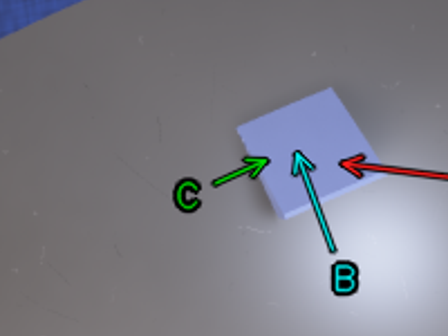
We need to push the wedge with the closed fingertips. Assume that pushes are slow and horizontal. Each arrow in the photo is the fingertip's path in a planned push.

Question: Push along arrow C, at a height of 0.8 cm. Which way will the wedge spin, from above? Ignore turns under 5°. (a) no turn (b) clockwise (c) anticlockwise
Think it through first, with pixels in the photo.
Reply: The push goes from (214, 183) to (265, 160).
In the photo, it goes mostly right.
The center of mass is at (313, 163).
The push's line passes above the center of mass.
Pushing right, above the center of mass, turns it clockwise.
Answer: b
